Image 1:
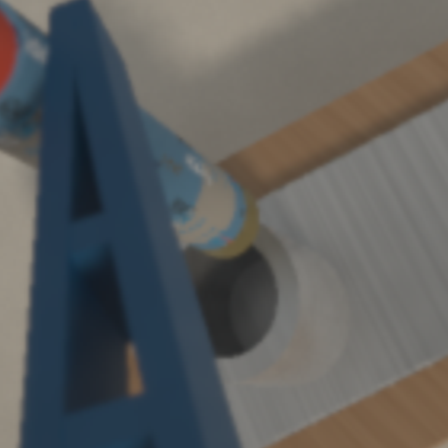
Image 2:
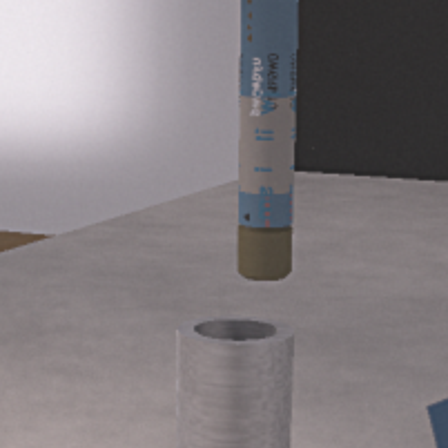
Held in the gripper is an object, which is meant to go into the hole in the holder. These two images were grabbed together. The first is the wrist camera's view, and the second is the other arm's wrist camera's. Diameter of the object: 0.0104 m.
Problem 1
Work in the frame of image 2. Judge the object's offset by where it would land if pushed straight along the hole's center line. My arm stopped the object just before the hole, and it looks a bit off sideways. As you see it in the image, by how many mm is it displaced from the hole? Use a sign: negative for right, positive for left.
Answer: -5.3 mm
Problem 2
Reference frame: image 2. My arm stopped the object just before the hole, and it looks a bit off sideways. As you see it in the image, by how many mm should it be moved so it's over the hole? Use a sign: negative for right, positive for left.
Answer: +5.3 mm
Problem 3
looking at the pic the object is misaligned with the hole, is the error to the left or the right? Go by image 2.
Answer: to the right
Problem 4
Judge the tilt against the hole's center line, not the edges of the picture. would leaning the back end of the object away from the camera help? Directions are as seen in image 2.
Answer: yes
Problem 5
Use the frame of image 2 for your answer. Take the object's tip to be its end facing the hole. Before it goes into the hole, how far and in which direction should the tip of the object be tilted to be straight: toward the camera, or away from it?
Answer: 2.2° toward the camera
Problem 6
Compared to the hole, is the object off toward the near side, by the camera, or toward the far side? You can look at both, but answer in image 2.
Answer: Toward the near side, 8.3 mm.
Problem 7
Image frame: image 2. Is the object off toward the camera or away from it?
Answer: toward
